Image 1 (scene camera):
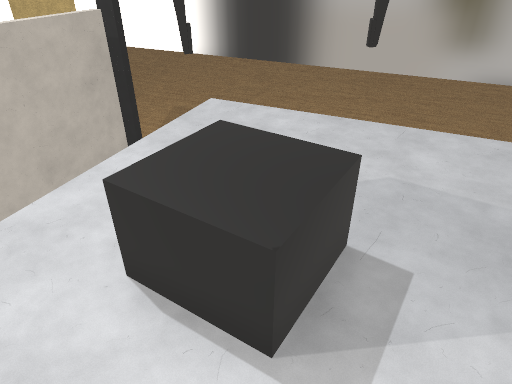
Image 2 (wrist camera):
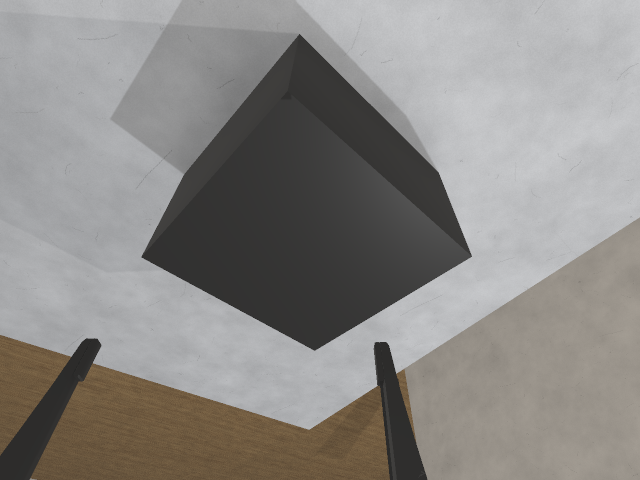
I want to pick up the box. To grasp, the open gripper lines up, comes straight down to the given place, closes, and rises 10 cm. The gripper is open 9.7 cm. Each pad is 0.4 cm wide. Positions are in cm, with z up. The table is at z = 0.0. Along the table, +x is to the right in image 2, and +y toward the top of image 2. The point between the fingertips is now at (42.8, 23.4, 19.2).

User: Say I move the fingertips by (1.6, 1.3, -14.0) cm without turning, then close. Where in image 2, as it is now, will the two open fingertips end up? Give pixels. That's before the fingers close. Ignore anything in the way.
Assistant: (221, 130) and (383, 131)

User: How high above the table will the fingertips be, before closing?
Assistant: 5.2 cm

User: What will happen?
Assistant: It slips out as the fingers close.

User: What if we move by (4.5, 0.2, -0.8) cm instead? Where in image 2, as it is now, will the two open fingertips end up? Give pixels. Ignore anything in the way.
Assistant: (230, 320) and (497, 323)
